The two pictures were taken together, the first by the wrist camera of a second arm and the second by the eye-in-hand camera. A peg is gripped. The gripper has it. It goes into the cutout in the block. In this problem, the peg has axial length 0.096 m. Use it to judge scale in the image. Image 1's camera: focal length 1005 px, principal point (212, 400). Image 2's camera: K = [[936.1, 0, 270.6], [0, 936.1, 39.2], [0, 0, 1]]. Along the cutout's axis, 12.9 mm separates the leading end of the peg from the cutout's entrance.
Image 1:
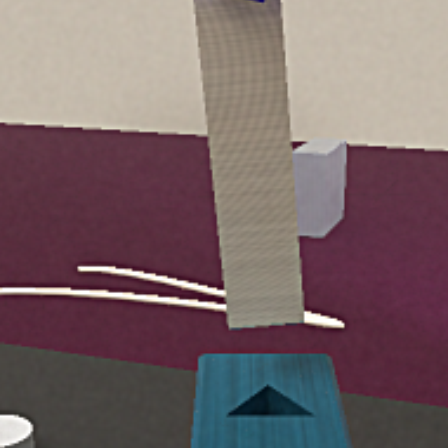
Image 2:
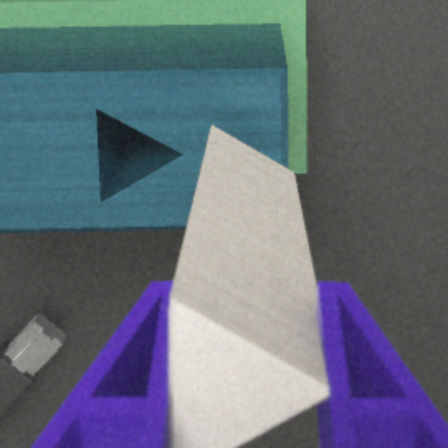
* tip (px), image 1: (266, 319)
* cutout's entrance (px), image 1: (269, 404)
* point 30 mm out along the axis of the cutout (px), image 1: (272, 284)
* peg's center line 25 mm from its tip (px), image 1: (257, 223)
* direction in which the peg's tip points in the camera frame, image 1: [0.11, 0.91, 0.40]
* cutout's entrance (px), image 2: (126, 155)
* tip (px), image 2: (239, 171)
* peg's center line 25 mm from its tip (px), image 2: (237, 204)
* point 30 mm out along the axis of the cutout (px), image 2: (104, 206)
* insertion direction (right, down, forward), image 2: [-0.02, -0.19, 0.98]
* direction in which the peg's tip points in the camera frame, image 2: [-0.02, -0.08, 1.00]
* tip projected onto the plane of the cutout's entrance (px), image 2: (239, 152)
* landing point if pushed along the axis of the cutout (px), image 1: (265, 366)

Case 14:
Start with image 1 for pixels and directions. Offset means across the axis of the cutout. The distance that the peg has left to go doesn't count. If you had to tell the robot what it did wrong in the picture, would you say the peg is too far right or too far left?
I'd say it's too far left.

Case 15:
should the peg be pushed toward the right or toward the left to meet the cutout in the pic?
toward the right

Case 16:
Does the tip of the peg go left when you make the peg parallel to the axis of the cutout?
yes

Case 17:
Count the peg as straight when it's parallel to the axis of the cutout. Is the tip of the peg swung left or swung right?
It's swung right.

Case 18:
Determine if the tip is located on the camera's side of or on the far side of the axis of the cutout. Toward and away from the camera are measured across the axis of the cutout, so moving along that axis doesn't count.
far side

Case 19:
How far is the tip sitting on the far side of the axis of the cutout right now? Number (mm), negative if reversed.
24.1
